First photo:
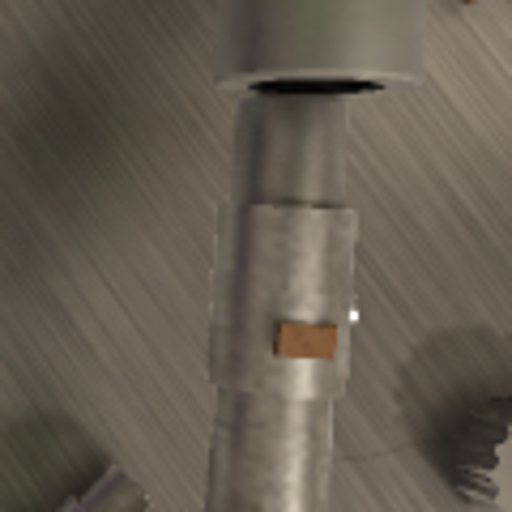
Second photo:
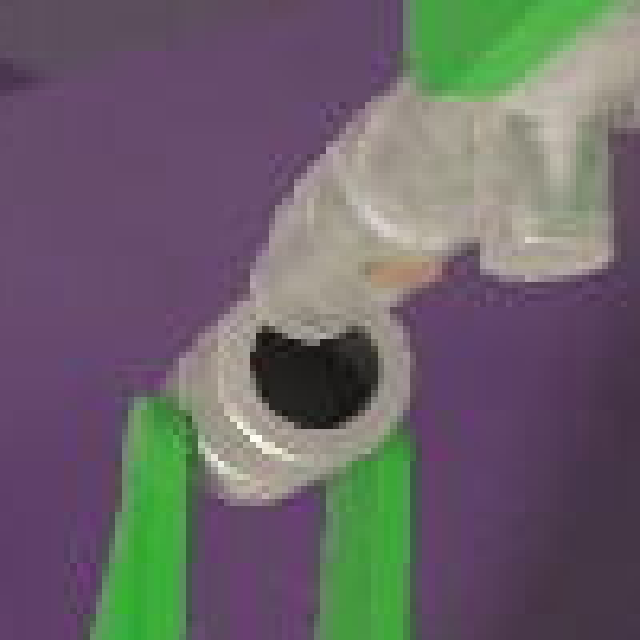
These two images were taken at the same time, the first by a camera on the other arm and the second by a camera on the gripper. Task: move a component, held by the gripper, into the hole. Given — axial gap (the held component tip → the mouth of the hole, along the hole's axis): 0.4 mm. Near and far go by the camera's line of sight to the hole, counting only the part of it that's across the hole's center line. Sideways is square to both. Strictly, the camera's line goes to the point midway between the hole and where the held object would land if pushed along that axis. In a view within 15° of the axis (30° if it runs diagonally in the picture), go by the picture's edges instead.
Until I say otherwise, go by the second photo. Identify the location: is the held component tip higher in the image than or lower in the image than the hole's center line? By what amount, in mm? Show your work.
Leading end at (306, 287), hole at (315, 366)
Gap along the axis ≈ 0.4 mm
Pushed straight in, it lands at (305, 288)
Its miss has a component of 77.9 px up in the image
Scale that way ≈ 10.89 px/mm
Offset = 77.9 / 10.89 = 7.2 mm
Final answer: Higher, 7.2 mm

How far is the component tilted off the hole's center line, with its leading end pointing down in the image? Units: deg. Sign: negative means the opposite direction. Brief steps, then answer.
Leading end at (306, 287)
30 mm back along its center line: (432, 158)
If it were straight, that would be at (431, 174)
The difference has a component of 16.7 px up in the image
At about 13.09 px/mm, that's 16.7 / 13.09 = 1.3 mm
Its rear end leans asin(1.3 / 30) = 2° that way, so its leading end points down in the image
Final answer: 2

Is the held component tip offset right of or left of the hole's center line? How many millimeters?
Left, 0.5 mm

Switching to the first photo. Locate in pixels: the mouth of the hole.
(314, 86)

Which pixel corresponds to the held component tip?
(291, 99)

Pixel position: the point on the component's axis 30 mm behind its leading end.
(273, 404)

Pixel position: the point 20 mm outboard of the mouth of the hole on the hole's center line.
(305, 304)

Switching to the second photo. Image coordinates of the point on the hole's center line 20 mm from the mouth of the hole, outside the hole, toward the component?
(395, 307)

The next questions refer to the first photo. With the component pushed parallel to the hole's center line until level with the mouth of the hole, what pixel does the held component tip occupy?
(292, 95)
